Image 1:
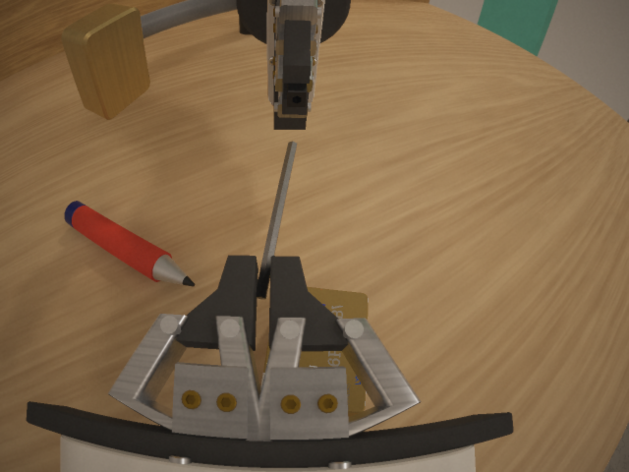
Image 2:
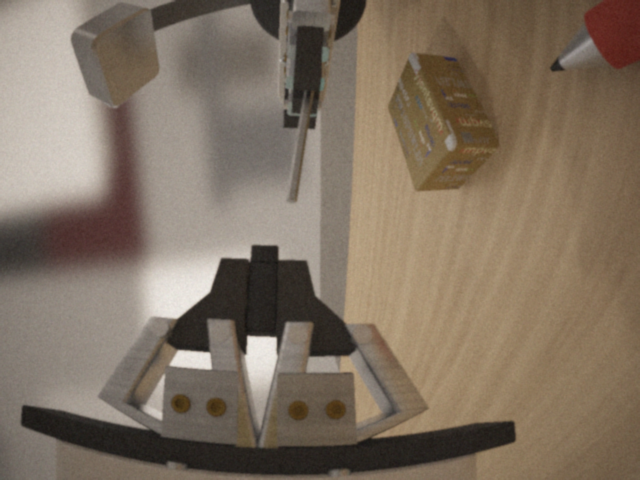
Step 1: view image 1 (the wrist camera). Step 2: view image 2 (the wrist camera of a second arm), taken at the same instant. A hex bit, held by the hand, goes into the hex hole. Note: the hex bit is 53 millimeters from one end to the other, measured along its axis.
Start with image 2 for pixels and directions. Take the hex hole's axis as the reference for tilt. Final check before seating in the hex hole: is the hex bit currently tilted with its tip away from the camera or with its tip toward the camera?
It is tilted with its tip 11° away from the camera.

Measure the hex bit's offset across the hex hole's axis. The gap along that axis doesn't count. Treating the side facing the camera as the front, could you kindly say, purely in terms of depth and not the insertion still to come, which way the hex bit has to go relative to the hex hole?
Toward the back

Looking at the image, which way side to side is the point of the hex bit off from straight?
Left

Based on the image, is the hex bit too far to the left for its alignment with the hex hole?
No
